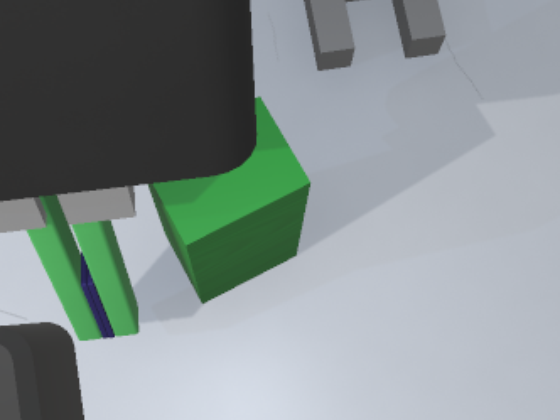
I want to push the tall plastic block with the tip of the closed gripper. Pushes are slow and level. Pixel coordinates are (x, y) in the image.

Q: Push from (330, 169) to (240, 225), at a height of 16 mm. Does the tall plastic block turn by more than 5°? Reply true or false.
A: false
